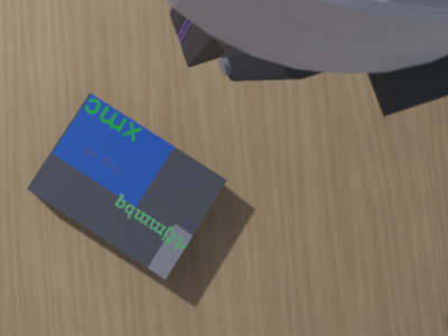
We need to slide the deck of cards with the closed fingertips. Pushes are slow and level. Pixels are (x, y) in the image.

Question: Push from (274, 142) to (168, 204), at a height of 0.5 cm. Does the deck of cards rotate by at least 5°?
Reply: Yes
